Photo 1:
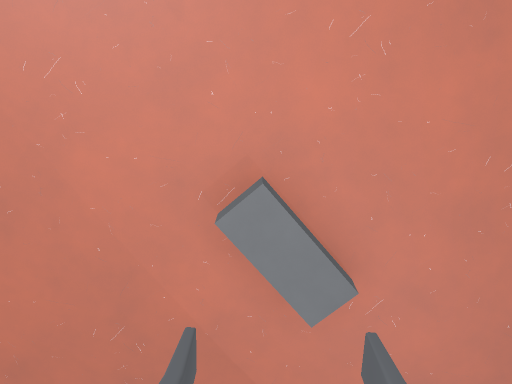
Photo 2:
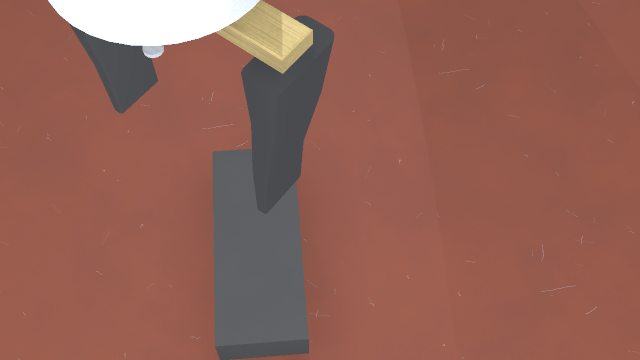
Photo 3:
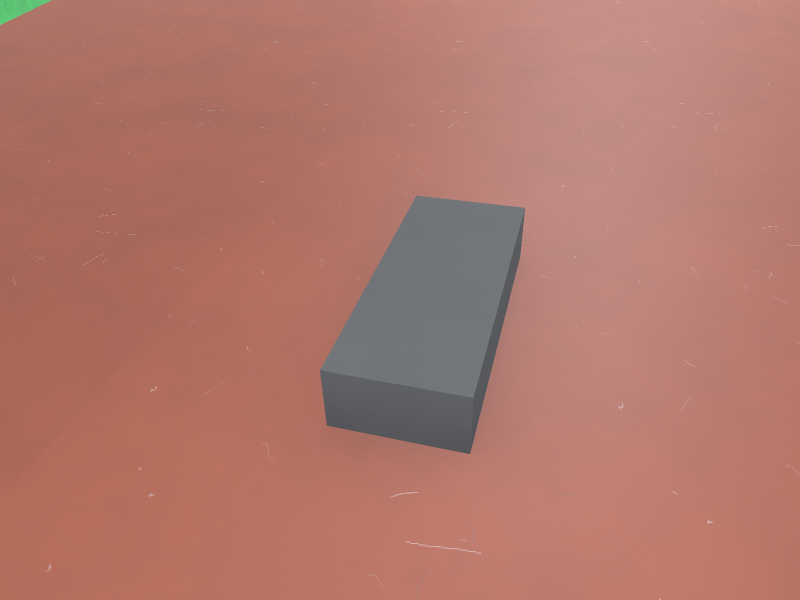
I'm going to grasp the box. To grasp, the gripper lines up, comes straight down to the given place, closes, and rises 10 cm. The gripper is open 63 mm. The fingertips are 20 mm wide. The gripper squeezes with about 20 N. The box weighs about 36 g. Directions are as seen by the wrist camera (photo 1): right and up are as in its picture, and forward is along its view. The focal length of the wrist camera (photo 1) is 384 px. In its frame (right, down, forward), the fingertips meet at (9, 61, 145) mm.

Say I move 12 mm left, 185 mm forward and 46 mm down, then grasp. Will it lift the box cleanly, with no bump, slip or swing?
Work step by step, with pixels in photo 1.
Open fingertips: (215, 314) and (289, 316)
Their height above the table: 10 mm
Way in: clear.
Between the pads: nothing. They close 9 mm to the side of it.
Answer: No
